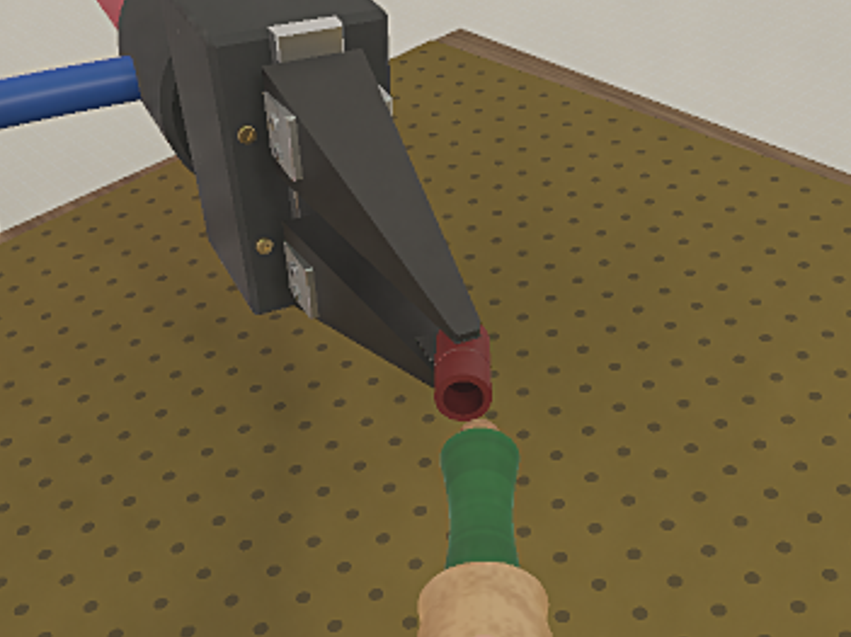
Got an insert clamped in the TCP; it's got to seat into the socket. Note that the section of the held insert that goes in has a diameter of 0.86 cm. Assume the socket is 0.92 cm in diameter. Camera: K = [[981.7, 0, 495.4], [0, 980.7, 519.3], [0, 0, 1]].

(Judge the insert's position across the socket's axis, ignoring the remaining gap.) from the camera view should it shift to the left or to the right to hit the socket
to the left
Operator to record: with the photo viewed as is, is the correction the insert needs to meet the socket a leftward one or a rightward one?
Leftward
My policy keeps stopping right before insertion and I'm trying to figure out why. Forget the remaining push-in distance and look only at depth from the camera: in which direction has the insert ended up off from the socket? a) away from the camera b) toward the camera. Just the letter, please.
a
